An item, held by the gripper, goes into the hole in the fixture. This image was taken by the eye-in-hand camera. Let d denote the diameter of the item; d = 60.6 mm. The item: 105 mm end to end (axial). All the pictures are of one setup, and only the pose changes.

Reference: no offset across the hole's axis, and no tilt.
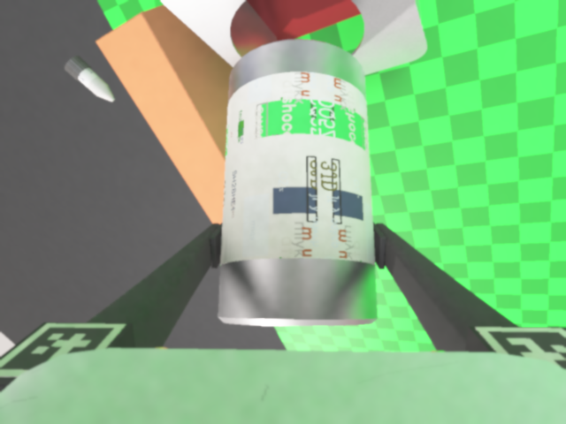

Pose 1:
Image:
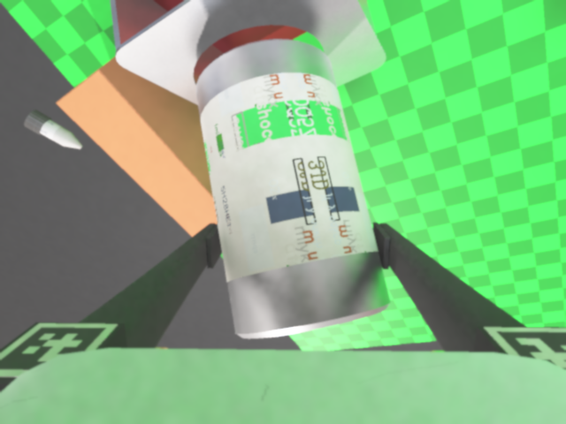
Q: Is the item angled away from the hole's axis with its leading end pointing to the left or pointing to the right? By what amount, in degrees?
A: 0 degrees
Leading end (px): [264, 82]

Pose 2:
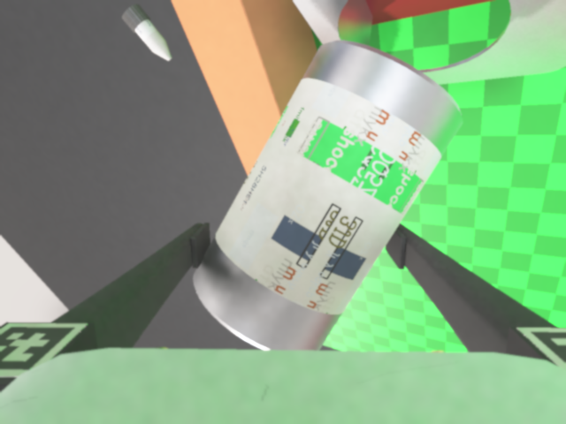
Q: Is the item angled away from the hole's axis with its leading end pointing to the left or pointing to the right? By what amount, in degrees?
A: Right, 25 degrees
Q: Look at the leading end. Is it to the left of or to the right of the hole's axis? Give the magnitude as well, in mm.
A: Left, 7.9 mm
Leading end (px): [390, 84]

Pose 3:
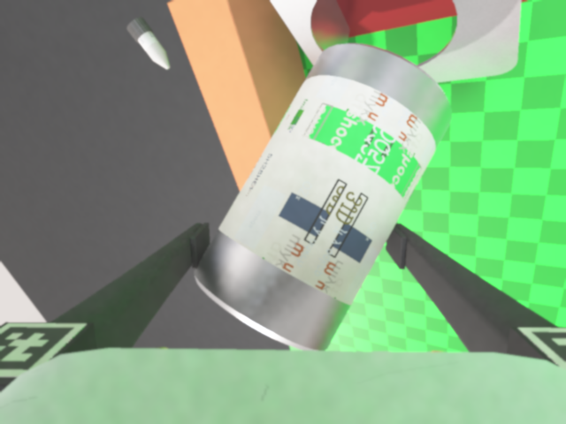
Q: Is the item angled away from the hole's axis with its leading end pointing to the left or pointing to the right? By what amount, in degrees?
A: Right, 20 degrees
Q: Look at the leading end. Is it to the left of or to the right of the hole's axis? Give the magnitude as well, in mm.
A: Right, 5.1 mm
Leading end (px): [382, 90]

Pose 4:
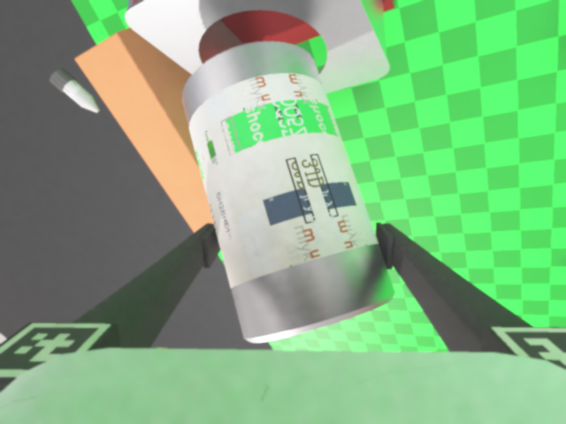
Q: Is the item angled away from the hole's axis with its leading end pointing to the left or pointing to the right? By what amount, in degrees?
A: Left, 17 degrees
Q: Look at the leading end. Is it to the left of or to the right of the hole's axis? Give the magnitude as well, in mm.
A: Left, 6.3 mm
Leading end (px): [249, 85]

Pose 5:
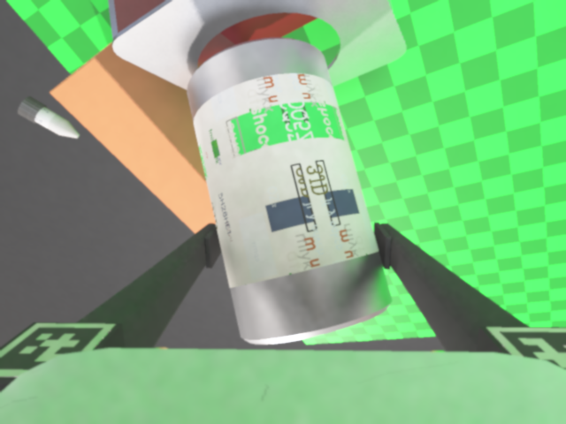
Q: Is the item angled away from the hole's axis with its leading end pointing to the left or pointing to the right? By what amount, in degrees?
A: Left, 3 degrees
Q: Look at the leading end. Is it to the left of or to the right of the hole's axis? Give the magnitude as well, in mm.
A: Left, 7.0 mm
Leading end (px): [256, 79]

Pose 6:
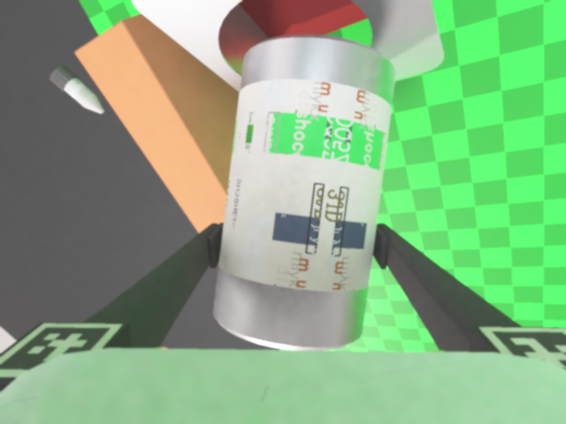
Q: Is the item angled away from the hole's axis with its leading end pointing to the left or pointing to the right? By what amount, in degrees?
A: Right, 8 degrees
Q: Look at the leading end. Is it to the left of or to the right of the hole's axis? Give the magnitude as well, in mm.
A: Right, 9.8 mm
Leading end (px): [319, 67]
